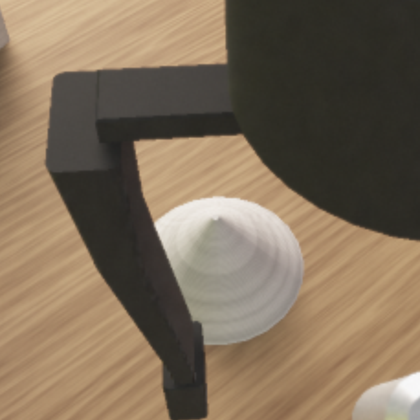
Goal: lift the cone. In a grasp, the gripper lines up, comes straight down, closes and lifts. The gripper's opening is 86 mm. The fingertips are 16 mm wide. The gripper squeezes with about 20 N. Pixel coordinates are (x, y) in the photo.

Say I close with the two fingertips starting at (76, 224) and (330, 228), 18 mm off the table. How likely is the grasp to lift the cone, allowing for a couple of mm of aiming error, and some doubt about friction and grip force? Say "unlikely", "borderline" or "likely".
unlikely
